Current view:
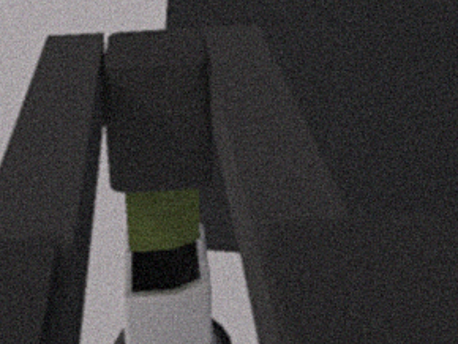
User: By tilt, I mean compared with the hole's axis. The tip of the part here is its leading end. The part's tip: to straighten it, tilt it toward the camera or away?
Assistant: Away, by 9°.
